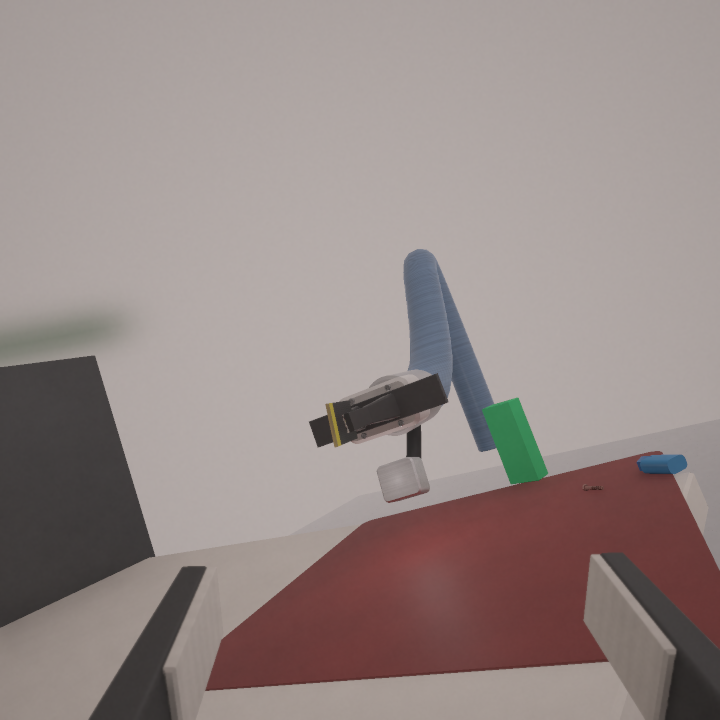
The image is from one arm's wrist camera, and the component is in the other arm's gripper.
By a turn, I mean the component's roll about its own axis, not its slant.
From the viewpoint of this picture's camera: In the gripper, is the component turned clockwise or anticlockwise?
Clockwise
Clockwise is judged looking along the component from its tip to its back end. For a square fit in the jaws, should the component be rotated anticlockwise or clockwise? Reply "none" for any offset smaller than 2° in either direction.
Anticlockwise
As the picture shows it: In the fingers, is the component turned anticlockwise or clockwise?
Clockwise
